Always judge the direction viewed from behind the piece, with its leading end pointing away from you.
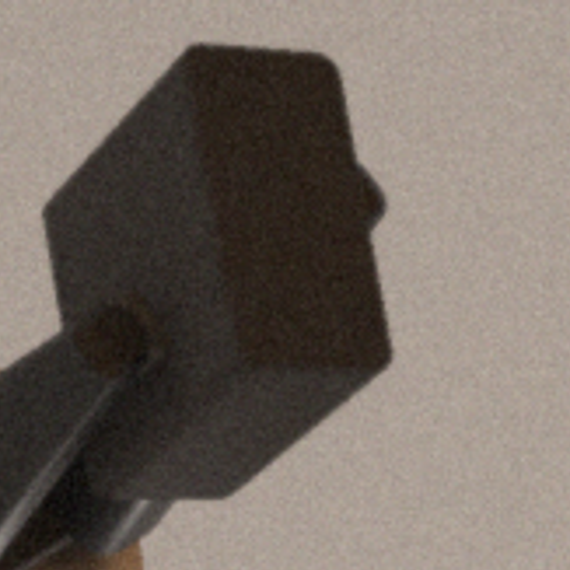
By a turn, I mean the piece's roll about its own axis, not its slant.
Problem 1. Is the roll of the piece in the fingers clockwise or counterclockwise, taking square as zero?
counterclockwise
